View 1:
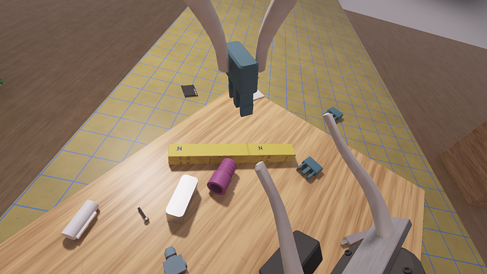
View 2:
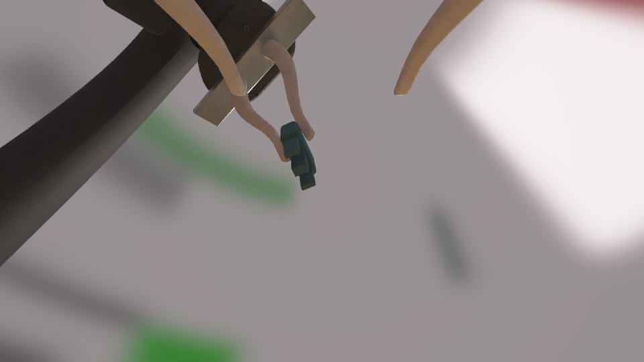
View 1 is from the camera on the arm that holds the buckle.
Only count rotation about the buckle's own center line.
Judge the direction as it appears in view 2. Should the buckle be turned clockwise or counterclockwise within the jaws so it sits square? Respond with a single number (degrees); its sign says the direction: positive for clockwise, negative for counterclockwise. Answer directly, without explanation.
-22
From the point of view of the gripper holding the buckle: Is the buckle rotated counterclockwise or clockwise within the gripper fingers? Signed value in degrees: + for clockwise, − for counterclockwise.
-22
